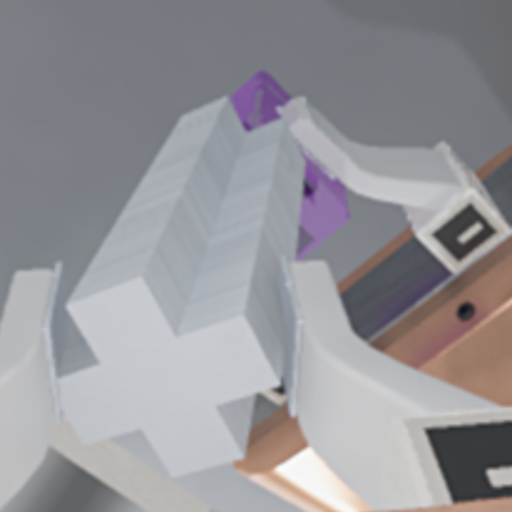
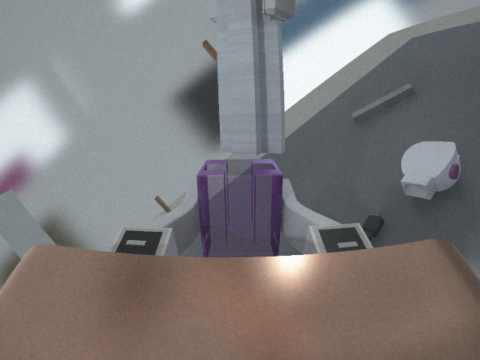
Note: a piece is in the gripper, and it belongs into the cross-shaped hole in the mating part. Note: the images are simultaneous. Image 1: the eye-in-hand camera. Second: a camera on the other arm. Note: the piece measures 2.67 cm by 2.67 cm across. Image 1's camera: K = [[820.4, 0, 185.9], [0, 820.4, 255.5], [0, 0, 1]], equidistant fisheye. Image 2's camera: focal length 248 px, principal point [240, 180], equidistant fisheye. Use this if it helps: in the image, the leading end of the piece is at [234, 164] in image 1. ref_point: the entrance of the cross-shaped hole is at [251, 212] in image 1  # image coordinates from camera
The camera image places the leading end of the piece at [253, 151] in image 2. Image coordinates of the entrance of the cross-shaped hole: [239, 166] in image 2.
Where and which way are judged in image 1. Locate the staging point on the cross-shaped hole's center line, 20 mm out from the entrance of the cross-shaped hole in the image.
[245, 253]

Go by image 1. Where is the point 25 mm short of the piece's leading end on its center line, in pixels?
[217, 212]

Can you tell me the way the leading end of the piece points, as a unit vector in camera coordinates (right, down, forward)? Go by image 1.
[0.17, -0.43, 0.89]

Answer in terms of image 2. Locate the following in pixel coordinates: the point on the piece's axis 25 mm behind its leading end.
[251, 94]

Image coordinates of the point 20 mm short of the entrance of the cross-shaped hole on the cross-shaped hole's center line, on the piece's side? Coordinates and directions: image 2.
[238, 116]

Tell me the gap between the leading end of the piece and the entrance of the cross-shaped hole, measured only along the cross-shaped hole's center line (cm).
0.44 cm

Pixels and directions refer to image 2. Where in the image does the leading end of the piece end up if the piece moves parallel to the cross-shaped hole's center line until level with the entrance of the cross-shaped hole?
[253, 160]

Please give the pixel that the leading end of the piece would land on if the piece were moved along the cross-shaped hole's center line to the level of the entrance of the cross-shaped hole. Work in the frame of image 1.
[236, 157]

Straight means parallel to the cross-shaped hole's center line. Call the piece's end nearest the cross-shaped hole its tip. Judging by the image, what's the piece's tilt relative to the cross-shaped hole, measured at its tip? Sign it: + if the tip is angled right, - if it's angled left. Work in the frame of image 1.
2°

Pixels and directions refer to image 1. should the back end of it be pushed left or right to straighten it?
right

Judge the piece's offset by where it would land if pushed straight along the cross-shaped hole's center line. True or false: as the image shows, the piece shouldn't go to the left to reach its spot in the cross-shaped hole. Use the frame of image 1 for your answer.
True

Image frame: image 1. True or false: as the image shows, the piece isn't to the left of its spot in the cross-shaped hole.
False

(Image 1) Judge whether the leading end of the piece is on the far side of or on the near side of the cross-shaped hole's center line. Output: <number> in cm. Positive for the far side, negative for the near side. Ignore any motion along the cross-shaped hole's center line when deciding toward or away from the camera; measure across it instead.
-1.14

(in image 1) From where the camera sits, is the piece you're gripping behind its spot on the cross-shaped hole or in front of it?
In front

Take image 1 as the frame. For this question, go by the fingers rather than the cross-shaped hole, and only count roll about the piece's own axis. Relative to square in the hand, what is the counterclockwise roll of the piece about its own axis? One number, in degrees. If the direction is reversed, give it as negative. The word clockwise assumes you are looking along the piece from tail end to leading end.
+26

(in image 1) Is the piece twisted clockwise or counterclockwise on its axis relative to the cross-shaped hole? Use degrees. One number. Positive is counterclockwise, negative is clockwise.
-19

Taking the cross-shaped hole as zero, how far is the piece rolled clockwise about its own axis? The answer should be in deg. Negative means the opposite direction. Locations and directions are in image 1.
+19

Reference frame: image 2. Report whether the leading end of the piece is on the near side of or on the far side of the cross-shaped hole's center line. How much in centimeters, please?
Far side, 1.12 cm

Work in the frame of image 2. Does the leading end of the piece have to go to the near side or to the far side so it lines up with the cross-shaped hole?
Near side

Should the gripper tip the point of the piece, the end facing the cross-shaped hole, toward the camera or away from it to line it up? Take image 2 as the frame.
Away from it

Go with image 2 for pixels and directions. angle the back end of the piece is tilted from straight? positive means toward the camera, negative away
-2°

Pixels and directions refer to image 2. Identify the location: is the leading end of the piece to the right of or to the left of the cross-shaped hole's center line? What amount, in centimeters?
Right, 0.58 cm

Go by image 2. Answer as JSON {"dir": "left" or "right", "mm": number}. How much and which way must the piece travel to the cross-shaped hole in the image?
{"dir": "left", "mm": 5.8}
